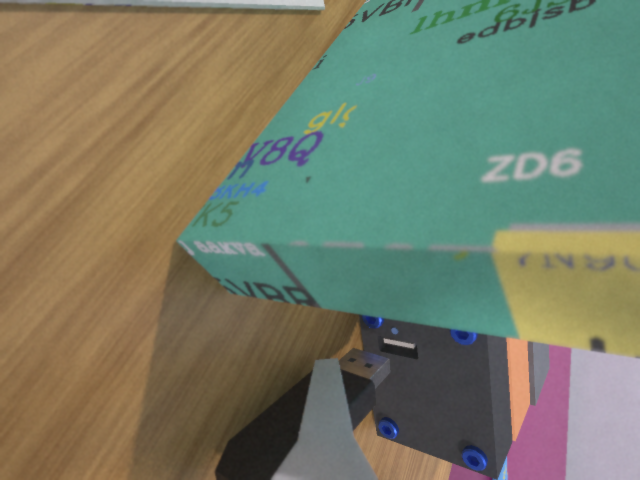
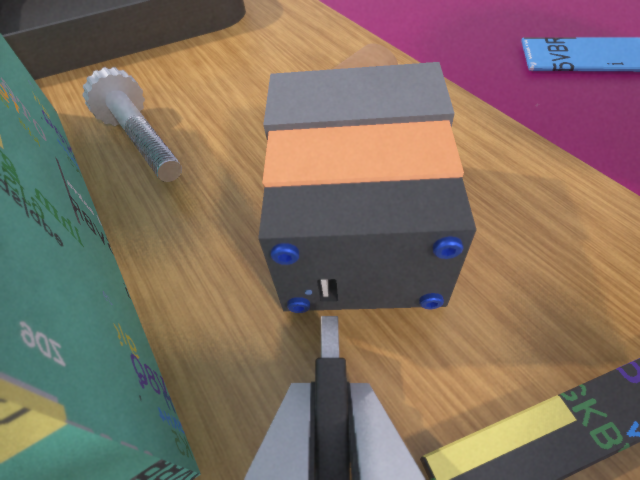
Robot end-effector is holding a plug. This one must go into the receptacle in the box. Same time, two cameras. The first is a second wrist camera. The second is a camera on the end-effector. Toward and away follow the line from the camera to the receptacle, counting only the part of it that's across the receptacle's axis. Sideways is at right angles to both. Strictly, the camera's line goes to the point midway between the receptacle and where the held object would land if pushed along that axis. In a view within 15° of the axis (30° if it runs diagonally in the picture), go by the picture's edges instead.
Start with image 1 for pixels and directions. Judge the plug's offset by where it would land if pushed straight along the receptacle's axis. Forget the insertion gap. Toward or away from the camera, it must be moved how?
Toward the camera

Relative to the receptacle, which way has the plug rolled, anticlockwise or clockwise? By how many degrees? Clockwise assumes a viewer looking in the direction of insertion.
5 degrees clockwise

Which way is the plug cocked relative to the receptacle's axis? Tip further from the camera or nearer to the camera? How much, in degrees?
0 degrees

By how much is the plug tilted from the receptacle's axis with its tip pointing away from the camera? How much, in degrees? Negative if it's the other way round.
0

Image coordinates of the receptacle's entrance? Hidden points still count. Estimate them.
(397, 347)

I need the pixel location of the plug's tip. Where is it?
(371, 359)

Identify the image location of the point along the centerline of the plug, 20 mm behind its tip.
(329, 400)

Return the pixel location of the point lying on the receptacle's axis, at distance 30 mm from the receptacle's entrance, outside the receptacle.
(338, 406)

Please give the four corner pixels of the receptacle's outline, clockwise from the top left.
(377, 335), (416, 343), (418, 359), (379, 351)

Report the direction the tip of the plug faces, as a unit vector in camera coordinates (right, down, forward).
[0.61, -0.29, 0.74]

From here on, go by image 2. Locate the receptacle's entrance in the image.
(328, 290)

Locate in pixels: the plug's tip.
(329, 324)

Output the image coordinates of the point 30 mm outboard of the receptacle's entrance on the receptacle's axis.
(328, 402)

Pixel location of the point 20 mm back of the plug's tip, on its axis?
(330, 400)

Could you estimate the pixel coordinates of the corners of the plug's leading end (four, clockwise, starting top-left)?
(321, 315), (338, 315), (336, 333), (320, 333)

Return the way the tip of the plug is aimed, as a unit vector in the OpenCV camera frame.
[0.00, -0.81, 0.59]

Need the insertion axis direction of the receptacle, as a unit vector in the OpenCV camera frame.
[0.01, -0.81, 0.58]

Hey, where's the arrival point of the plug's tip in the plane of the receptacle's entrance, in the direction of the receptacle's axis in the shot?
(329, 297)

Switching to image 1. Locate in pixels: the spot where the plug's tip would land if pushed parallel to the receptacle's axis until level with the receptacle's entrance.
(386, 345)

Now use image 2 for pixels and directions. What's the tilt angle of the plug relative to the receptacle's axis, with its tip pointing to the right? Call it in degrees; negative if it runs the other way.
0

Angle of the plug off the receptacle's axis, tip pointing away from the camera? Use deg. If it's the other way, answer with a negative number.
0
